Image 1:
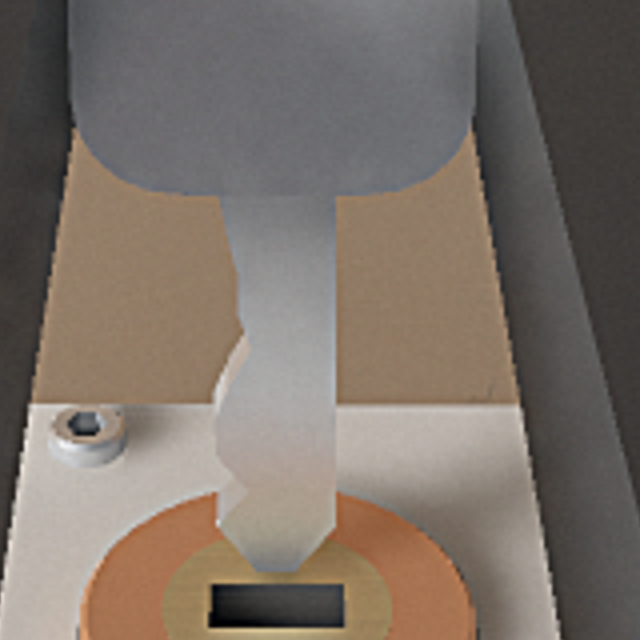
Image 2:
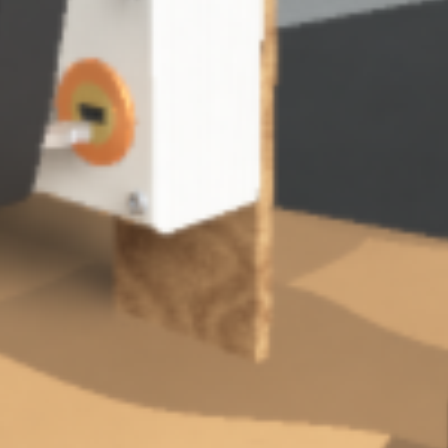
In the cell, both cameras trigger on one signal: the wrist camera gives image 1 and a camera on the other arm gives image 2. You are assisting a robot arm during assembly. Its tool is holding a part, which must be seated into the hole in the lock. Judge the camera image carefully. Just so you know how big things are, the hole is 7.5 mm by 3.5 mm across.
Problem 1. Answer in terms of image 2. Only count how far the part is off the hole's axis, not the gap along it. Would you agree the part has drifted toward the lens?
No
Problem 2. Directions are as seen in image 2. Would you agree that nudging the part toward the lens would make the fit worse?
No
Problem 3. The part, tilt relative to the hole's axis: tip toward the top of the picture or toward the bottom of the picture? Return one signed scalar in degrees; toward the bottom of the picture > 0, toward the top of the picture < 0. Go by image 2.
1.2
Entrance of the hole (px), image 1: (277, 606)
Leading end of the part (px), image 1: (275, 555)
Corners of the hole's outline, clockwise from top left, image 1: (210, 584), (344, 584), (346, 628), (208, 628)
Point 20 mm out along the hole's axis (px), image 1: (274, 279)
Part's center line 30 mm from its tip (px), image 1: (272, 68)
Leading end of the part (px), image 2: (88, 128)
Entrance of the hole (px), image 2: (92, 113)
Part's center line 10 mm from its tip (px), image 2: (51, 137)
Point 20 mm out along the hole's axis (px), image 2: (15, 134)
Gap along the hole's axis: 1.1 mm
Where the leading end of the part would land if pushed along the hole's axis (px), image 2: (92, 127)
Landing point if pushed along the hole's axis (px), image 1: (275, 572)
